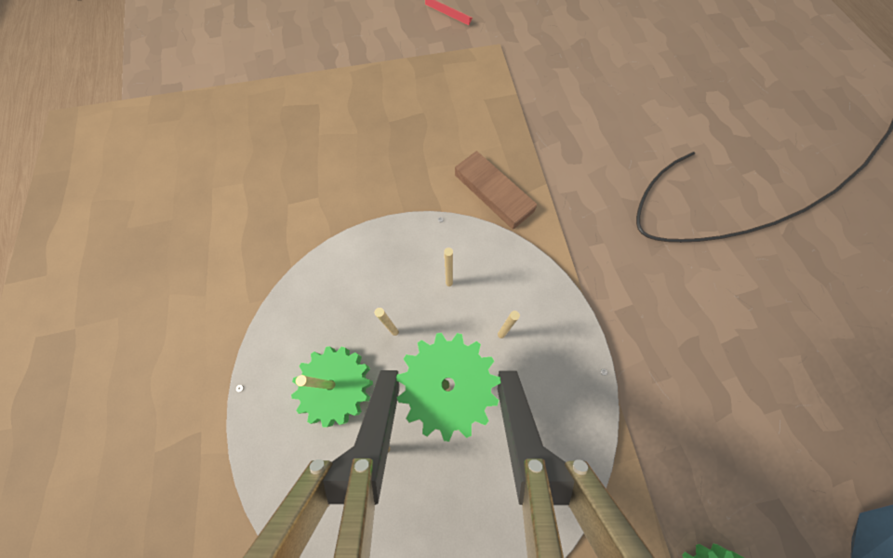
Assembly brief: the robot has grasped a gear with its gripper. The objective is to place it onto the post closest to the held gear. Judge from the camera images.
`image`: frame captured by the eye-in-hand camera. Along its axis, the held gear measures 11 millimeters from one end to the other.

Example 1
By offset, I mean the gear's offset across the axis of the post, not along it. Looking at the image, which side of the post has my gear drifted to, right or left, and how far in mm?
Right, 1.9 mm
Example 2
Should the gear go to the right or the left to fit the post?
It should go to the left.
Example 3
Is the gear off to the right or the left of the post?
It's off to the right.
